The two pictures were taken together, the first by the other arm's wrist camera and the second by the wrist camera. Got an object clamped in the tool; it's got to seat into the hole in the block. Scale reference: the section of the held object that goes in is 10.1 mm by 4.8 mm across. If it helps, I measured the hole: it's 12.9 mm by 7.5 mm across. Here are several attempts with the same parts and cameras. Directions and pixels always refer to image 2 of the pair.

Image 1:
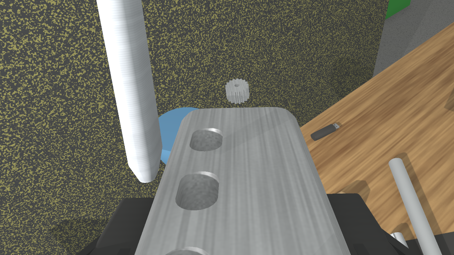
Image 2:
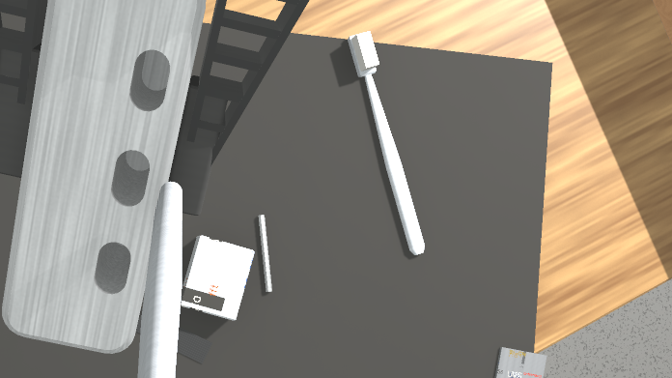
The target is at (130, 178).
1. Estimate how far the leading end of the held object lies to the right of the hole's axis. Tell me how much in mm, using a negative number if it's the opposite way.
+8
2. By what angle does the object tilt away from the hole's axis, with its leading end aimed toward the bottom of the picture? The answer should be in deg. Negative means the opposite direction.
0

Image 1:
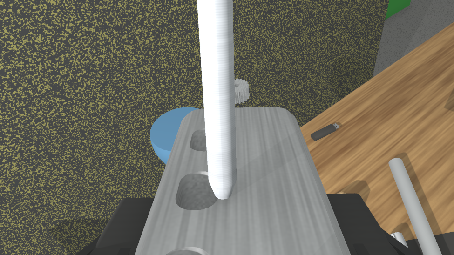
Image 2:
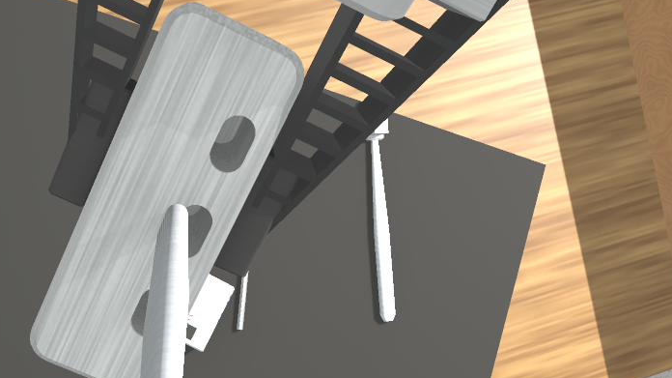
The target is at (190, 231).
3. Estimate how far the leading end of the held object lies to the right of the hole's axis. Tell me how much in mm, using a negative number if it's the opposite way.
-4
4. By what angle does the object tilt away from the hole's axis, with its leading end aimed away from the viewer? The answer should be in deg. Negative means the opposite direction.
+2

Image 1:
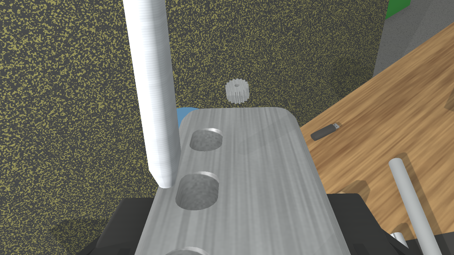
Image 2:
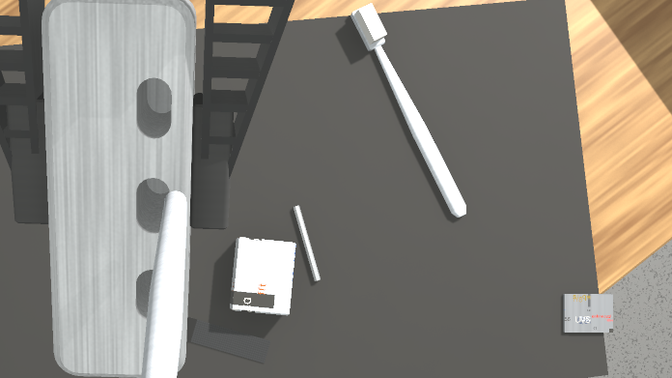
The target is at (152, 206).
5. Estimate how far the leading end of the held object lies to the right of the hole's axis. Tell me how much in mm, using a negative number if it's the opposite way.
+5
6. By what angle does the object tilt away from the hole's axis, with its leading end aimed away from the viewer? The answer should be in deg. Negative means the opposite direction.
+1

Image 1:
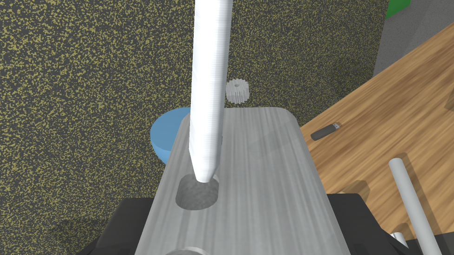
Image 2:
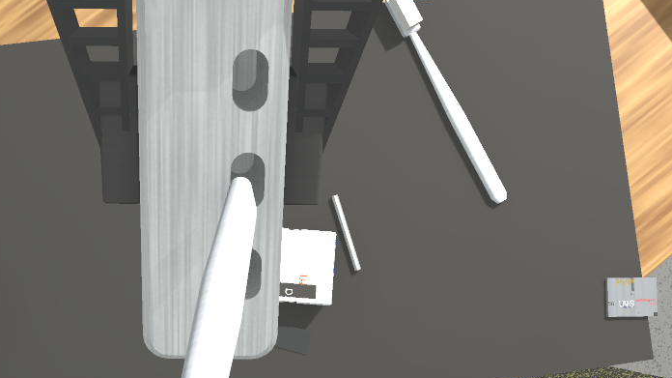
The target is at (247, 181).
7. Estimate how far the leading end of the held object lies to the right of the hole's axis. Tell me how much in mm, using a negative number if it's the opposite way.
-1
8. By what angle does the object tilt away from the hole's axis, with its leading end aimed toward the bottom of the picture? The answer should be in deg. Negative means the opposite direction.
-1
